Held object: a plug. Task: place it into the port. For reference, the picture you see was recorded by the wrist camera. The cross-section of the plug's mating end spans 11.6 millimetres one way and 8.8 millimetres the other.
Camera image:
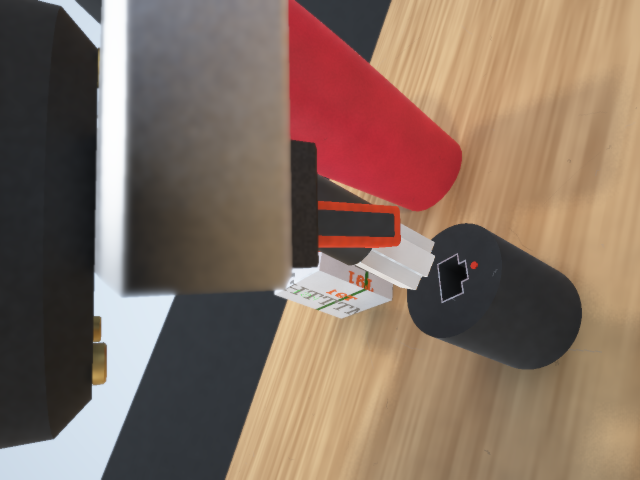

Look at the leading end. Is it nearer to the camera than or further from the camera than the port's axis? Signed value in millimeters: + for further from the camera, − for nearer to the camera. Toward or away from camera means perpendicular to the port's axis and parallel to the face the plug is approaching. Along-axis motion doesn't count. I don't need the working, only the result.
-12.8

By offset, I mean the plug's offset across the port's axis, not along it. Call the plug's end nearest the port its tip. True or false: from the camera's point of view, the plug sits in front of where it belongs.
True

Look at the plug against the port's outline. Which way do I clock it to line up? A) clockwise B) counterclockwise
B

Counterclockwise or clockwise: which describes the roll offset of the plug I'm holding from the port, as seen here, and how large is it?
Clockwise, 31°.

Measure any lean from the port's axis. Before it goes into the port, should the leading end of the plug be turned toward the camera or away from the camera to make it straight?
away

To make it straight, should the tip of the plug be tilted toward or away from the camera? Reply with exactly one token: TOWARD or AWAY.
AWAY

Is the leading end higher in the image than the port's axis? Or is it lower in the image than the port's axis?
lower

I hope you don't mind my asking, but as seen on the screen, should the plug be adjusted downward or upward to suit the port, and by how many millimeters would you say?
Upward, 0.7 mm

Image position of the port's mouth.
x=449, y=277

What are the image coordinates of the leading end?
x=417, y=265

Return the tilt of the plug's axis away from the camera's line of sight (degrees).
59°

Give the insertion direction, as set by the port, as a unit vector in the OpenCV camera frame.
[0.83, 0.37, 0.43]

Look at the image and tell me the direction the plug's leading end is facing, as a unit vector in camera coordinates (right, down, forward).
[0.85, 0.43, 0.30]

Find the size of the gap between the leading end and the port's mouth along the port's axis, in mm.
22.0 mm

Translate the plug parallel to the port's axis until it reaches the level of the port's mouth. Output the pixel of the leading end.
x=481, y=295

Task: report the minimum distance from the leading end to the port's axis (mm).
12.8 mm
